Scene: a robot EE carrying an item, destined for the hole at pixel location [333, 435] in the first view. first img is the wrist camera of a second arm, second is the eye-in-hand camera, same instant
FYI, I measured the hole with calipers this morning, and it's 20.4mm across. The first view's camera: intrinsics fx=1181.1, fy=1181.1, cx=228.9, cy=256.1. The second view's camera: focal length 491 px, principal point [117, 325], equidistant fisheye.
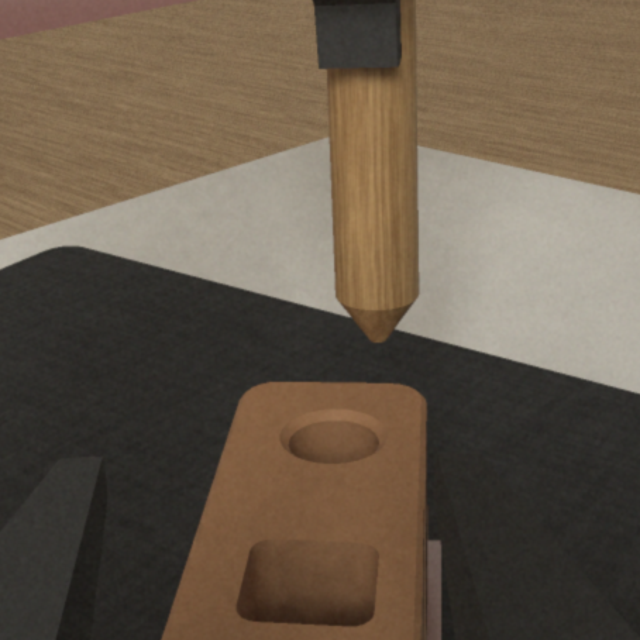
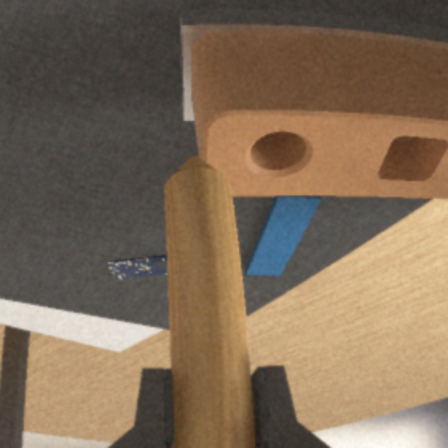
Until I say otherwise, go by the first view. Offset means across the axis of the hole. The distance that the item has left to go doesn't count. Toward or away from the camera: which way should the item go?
Toward the camera

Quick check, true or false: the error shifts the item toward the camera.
False

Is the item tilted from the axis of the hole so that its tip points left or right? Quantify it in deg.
0°
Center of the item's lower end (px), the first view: [378, 339]
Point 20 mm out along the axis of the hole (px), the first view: [329, 355]
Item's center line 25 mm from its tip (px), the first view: [375, 243]
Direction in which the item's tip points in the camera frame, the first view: [0.07, 0.93, 0.35]
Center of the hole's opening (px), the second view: [279, 155]
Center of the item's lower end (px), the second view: [194, 160]
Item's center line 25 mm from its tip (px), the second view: [200, 223]
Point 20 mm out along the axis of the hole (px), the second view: [290, 200]
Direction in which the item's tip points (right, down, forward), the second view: [0.02, -0.92, 0.39]
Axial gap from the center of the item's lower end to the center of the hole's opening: 9.4 mm
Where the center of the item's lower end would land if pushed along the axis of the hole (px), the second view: [192, 139]
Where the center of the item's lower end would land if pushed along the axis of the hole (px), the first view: [379, 373]

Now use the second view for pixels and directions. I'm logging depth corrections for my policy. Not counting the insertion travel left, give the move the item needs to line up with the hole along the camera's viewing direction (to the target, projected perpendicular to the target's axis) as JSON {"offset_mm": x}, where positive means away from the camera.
{"offset_mm": 14.9}

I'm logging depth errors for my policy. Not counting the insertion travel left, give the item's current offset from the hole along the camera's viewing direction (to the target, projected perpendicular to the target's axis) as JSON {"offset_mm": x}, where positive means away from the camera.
{"offset_mm": -14.9}
